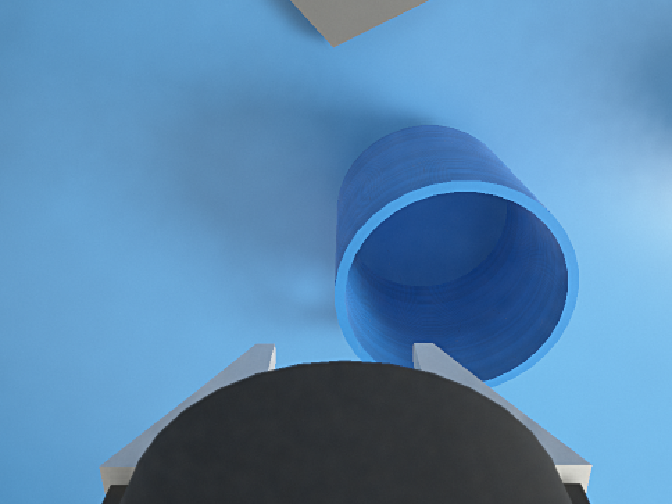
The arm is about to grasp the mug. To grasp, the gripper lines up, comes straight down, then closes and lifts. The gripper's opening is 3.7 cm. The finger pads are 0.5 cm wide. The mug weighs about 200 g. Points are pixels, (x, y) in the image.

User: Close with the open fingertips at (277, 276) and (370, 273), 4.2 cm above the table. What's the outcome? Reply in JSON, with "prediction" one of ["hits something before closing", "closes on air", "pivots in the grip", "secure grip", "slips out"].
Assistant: {"prediction": "secure grip"}
